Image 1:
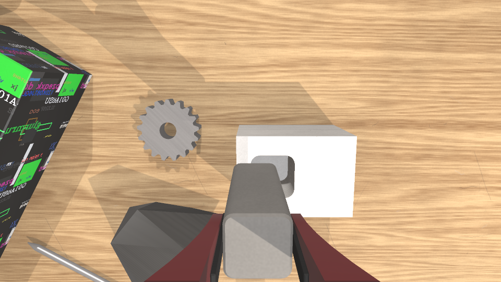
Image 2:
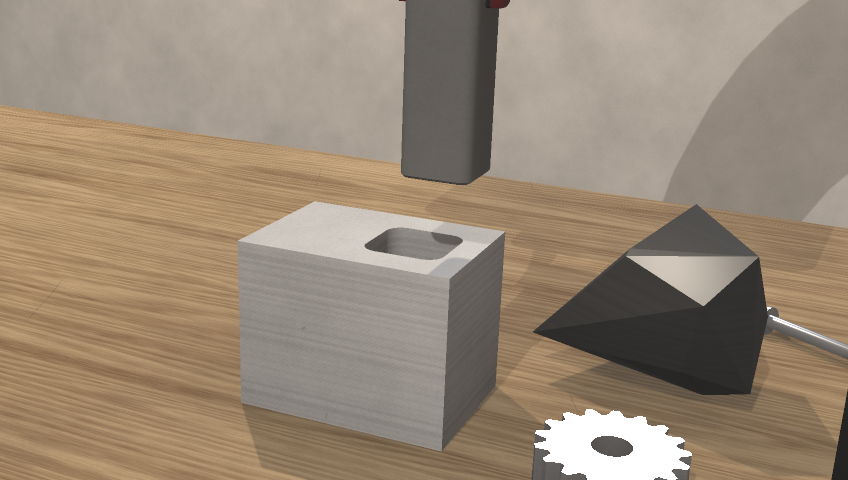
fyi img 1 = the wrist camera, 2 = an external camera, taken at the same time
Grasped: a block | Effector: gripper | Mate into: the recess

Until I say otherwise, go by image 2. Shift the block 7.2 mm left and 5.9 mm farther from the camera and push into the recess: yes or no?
Yes. It's already straight, so go ahead.
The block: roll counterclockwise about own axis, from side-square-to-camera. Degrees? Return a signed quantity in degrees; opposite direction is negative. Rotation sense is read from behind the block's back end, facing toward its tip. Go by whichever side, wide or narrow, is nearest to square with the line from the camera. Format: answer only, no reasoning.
-21
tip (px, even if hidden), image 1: (254, 183)
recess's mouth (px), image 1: (272, 176)
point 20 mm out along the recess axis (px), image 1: (275, 189)
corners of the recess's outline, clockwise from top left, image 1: (250, 155), (295, 155), (294, 198), (250, 198)
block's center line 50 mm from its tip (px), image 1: (257, 236)
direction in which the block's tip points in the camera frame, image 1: [0.00, -0.17, 0.99]
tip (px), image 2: (445, 173)
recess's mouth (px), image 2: (414, 243)
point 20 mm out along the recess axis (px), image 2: (416, 167)
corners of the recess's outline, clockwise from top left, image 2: (358, 248), (393, 225), (468, 237), (437, 262)
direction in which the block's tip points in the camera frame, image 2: [-0.03, 0.95, 0.32]
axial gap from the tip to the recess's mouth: 20.2 mm
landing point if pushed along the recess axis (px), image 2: (442, 251)
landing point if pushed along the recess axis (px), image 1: (254, 171)
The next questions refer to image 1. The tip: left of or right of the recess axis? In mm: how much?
left, 8.4 mm
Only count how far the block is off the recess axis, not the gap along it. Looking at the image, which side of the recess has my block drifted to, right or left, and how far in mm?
Left, 8.4 mm
